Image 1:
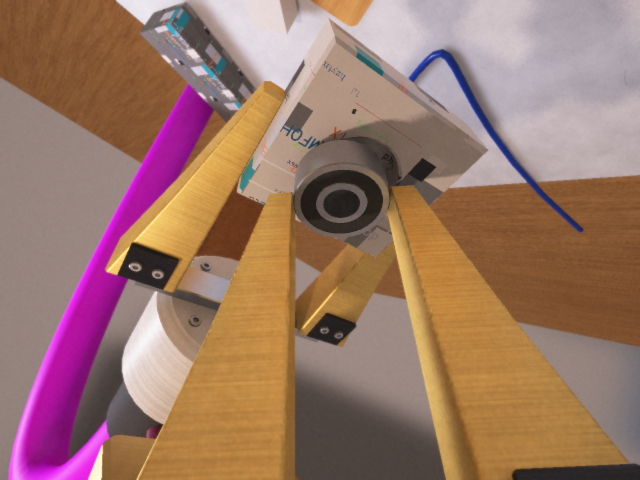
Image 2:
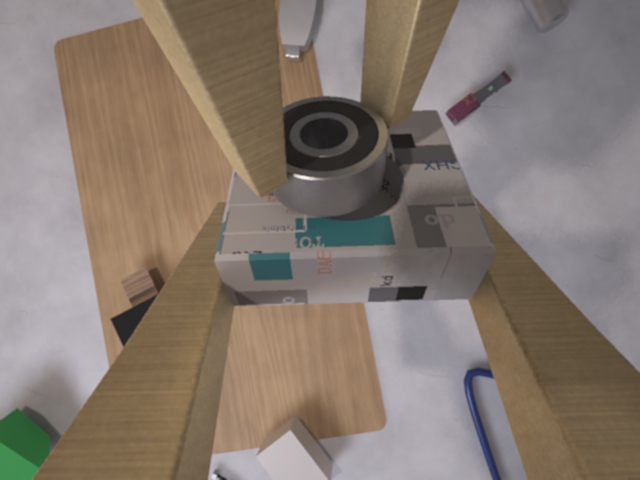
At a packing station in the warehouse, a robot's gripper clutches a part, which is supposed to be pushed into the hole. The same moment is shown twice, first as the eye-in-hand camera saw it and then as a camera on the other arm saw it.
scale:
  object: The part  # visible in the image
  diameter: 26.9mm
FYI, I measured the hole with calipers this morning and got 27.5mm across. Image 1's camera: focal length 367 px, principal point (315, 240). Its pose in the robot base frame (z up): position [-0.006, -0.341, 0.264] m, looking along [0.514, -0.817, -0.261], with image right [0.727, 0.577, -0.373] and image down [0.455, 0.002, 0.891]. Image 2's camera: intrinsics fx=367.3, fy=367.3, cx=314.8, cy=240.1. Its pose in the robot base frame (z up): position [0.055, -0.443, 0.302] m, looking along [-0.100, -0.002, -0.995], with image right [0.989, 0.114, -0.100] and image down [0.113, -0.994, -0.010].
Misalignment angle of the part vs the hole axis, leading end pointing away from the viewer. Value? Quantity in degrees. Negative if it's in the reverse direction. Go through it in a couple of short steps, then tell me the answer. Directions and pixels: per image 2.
If it were straight, the part would be seen about 50° from end-on
It's seen about 46° from end-on
Its tail end leans 50 - 46 = 4° toward the viewer, so its leading end points away from the viewer
Final answer: 4
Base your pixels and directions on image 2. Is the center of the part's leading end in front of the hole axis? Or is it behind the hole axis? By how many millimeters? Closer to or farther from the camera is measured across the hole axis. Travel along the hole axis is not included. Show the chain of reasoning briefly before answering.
Image 2: leading end at (325, 172), hole at (347, 176)
Image 1: leading end at (339, 180), hole at (354, 180)
Let g be the gap along the axis, d the offset away from image 2's camera, and s the offset to the right in image 2
s ≈ -5.2 mm
In image 2 it looks 1.0 mm out along the axis: 0.76 g + 0.65 d + 0.02 s = 1.0
In image 1 it looks -1.1 mm out along the axis: 0.57 g - 0.5 d + 0.65 s = -1.1
Solving: g = 2.7 mm, d = -1.5 mm
Final answer: 1.5 mm in front
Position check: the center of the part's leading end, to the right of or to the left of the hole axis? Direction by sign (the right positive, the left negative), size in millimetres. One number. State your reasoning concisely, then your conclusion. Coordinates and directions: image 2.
Leading end at (325, 172), hole at (347, 176)
Gap along the axis ≈ 2.7 mm
Pushed straight in, it lands at (325, 180)
Its miss has a component of 21.6 px to the left
Scale that way ≈ 4.17 px/mm
Offset = 21.6 / 4.17 = 5.2 mm
Final answer: -5.2
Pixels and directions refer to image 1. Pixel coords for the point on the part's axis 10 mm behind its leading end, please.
(341, 201)
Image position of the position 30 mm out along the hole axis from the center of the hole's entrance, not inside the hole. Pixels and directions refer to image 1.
(371, 247)
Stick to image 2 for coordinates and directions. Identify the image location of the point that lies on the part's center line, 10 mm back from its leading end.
(323, 137)
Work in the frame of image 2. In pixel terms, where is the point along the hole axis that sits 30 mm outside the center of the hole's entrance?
(352, 46)
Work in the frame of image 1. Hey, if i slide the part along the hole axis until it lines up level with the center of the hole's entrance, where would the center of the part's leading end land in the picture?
(338, 175)
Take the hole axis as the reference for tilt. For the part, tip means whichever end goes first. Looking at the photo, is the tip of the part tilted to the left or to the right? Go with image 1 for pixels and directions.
To the right.
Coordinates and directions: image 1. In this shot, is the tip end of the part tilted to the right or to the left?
It's tilted to the right.
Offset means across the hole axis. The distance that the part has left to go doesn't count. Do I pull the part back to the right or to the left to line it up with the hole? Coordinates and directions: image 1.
right
